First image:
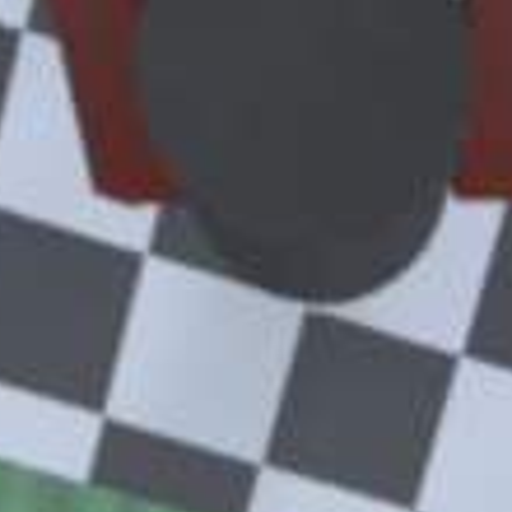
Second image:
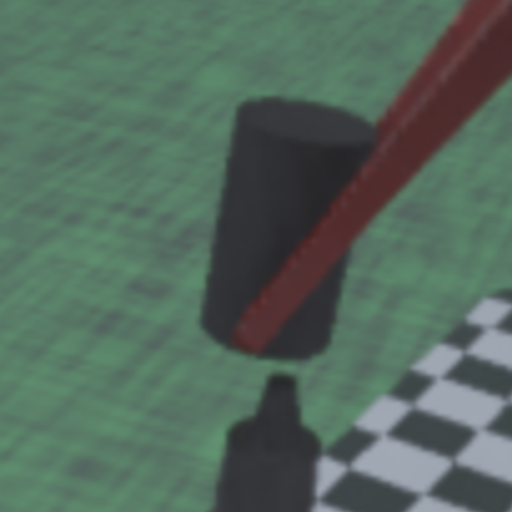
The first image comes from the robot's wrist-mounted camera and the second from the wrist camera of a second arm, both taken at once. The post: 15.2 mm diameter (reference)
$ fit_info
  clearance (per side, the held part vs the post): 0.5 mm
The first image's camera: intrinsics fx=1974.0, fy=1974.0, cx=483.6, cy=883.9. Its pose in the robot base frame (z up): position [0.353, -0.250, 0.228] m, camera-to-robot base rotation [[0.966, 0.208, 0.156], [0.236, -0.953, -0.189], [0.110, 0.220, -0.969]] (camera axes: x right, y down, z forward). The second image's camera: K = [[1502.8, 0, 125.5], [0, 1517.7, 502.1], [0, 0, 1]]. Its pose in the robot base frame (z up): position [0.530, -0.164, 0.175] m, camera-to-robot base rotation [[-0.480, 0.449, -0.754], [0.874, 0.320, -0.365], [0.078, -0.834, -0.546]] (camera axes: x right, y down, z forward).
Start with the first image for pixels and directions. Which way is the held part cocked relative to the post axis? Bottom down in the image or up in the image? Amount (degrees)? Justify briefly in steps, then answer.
Bottom at (317, 168)
20 mm back along its center line: (309, 108)
If it were straight, that would be at (327, 124)
The difference has a component of 16.4 px up in the image
At about 17.7 px/mm, that's 16.4 / 17.7 = 0.9 mm
Its top leans asin(0.9 / 20) = 3° that way, so its bottom points down in the image
Final answer: Down, 3 deg
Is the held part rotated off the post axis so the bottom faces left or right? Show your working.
Bottom at (317, 168)
20 mm back along its center line: (309, 108)
If it were straight, that would be at (327, 124)
The difference has a component of 17.3 px left
At about 16.72 px/mm, that's 17.3 / 16.72 = 1.0 mm
Its top leans asin(1.0 / 20) = 3° that way, so its bottom points right
Final answer: Right
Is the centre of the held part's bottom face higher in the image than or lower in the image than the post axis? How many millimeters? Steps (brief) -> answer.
Bottom at (317, 168), post at (343, 123)
Gap along the axis ≈ 5.7 mm
Pushed straight on, it lands at (315, 178)
Its miss has a component of 55.4 px down in the image
Scale that way ≈ 14.59 px/mm
Offset = 55.4 / 14.59 = 3.8 mm
Final answer: Lower, 3.8 mm
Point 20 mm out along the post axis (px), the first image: (356, 74)
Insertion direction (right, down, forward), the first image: [-0.11, -0.22, 0.97]
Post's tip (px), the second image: (283, 380)
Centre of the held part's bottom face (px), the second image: (264, 332)
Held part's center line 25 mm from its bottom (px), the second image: (299, 157)
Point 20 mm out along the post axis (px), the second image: (303, 246)
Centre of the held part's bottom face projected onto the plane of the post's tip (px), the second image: (259, 368)
